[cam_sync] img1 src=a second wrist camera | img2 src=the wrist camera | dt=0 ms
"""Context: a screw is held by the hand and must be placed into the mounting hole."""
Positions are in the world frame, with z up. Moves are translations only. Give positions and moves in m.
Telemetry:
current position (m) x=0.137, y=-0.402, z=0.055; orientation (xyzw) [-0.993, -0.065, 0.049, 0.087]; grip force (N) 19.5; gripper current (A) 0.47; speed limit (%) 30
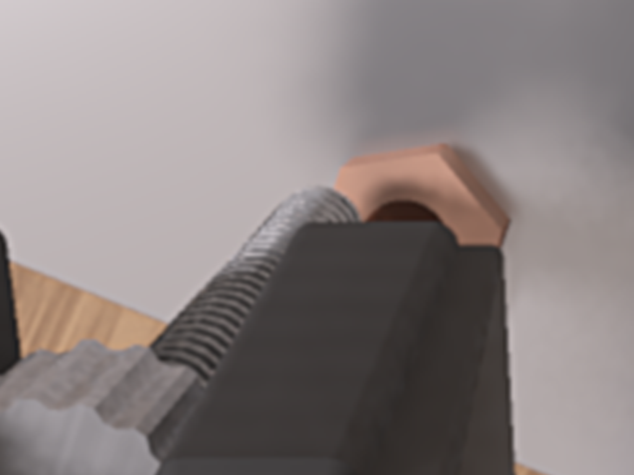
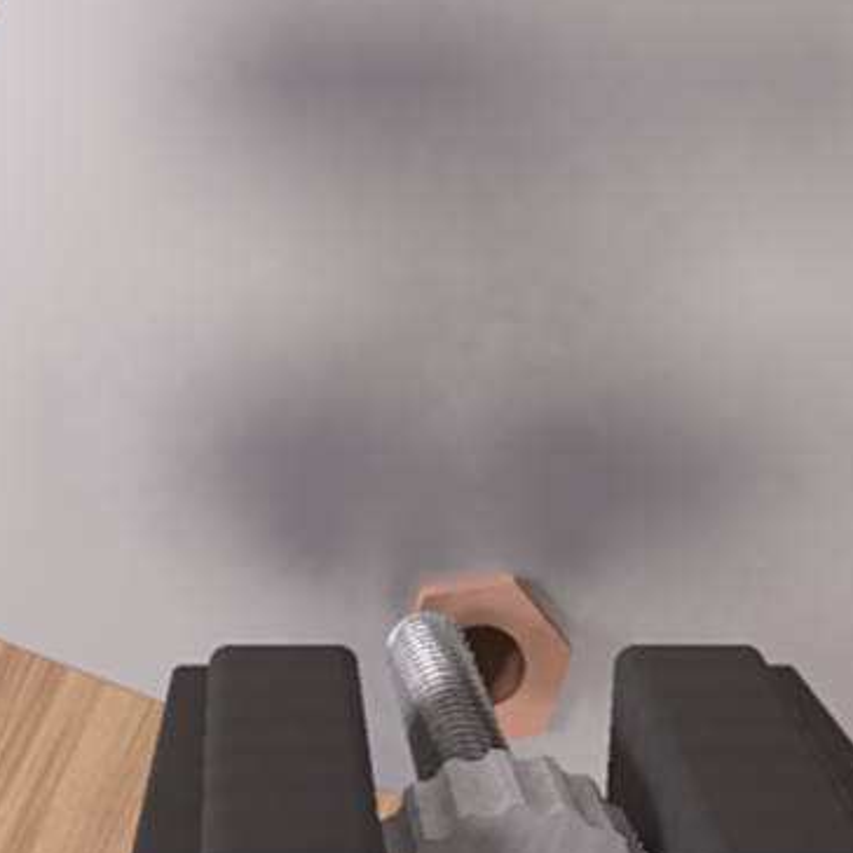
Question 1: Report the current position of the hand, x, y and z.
x=0.137, y=-0.402, z=0.055
